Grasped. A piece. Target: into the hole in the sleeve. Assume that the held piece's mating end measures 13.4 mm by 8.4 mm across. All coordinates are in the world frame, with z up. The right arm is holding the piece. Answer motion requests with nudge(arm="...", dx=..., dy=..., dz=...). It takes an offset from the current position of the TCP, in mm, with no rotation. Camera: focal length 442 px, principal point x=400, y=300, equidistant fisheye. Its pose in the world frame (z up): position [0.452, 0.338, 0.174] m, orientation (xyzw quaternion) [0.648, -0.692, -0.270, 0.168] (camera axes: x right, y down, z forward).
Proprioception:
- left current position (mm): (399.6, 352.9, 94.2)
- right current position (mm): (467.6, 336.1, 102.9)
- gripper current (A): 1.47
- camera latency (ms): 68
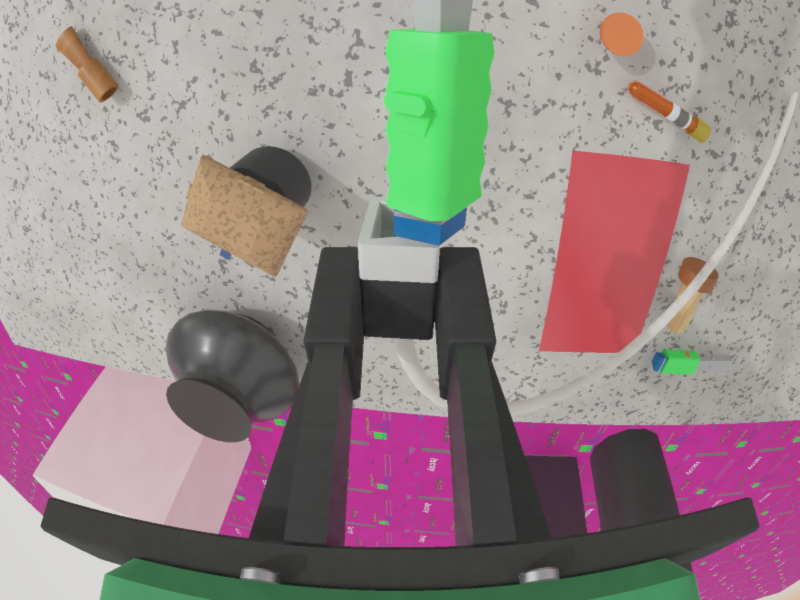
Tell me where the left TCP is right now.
(399.6, 352.9, 94.2)

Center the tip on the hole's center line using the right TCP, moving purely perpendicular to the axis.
nudge(arm="right", dx=0.9, dy=6.4, dz=-4.7)

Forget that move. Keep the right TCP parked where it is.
nudge(arm="right", dx=0.0, dy=0.0, dz=0.0)
